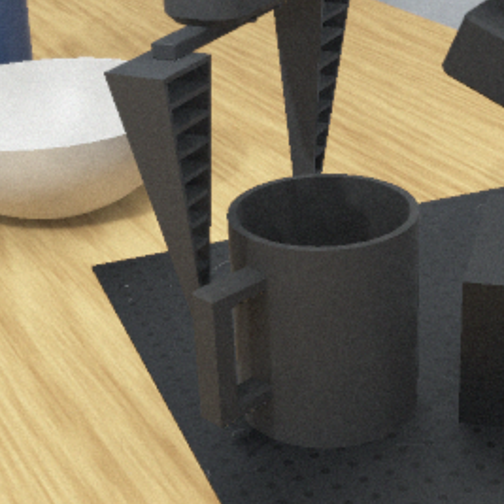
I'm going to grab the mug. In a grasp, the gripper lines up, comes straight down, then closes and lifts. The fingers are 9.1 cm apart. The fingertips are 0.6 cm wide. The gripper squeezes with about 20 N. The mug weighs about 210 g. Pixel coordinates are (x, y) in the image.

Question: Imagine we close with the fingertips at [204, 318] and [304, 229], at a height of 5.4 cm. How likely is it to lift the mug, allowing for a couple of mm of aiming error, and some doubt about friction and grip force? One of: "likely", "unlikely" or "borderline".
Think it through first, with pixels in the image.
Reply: Way in: clear.
The fingers overlap it by 3.5 cm from their tips.
They only catch its edge, so the first finger pushes it aside.
Answer: unlikely
